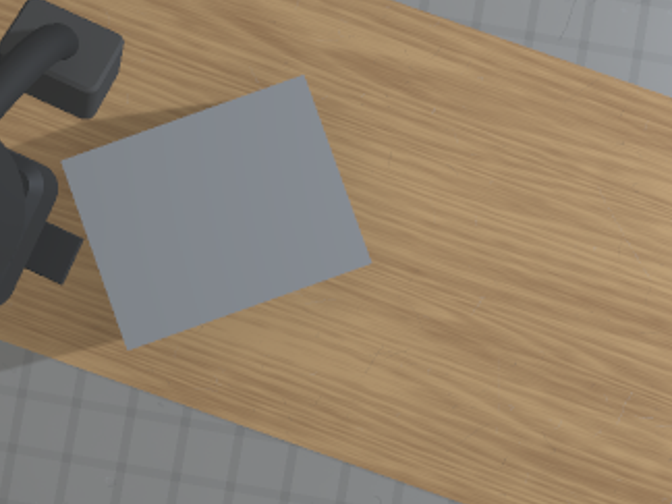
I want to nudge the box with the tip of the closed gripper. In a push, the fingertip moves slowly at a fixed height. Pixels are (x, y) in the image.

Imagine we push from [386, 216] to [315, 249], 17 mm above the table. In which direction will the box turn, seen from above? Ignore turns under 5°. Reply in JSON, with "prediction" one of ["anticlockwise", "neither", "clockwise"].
{"prediction": "clockwise"}
